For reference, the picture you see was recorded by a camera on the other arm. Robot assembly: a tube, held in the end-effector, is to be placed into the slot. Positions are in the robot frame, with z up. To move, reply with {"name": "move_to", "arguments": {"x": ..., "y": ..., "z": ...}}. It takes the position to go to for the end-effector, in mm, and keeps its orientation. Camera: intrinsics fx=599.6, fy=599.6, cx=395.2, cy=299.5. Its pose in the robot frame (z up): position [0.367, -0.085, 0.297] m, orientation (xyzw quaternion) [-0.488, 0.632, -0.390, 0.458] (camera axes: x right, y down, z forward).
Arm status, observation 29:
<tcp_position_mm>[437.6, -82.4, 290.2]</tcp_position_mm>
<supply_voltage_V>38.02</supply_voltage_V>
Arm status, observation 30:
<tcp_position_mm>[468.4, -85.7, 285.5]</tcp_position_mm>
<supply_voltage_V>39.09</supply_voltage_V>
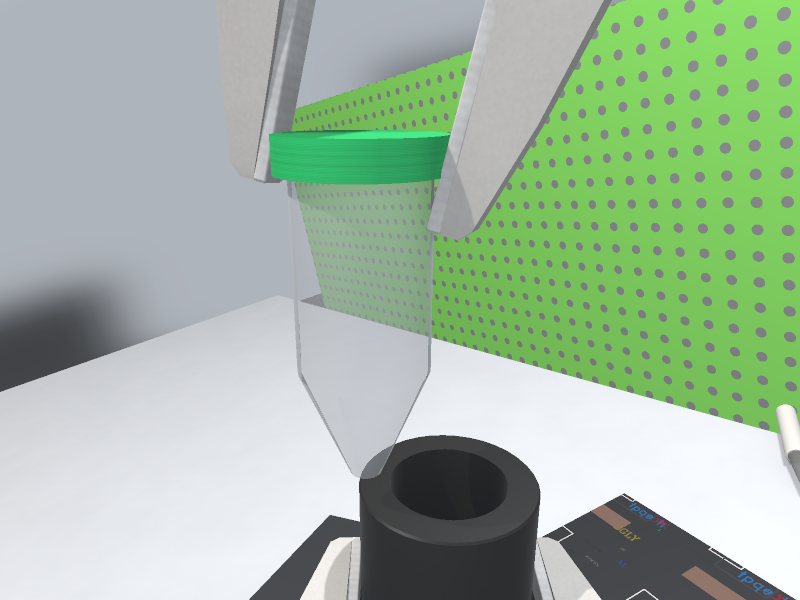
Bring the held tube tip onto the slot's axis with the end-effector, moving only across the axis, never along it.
{"name": "move_to", "arguments": {"x": 474.3, "y": -103.1, "z": 282.4}}
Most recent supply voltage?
39.09 V
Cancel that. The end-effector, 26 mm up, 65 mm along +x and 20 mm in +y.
{"name": "move_to", "arguments": {"x": 533.4, "y": -65.7, "z": 311.5}}
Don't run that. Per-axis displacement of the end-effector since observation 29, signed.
[30.8, -3.3, -4.7]
